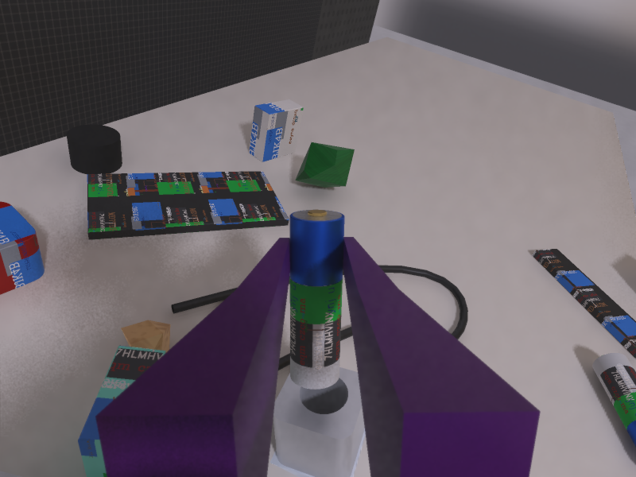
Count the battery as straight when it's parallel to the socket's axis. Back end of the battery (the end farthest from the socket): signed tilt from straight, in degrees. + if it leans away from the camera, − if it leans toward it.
17°

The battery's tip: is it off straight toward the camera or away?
Toward, by 17°.

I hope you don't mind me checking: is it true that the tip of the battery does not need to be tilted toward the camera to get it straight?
Yes

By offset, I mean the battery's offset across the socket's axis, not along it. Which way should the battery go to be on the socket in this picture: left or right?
right

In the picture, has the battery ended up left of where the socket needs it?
Yes

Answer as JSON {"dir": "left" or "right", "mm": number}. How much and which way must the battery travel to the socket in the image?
{"dir": "right", "mm": 4.0}

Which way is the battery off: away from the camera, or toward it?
toward

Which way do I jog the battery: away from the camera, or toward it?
away

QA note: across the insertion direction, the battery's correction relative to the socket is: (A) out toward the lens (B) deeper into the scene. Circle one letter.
B
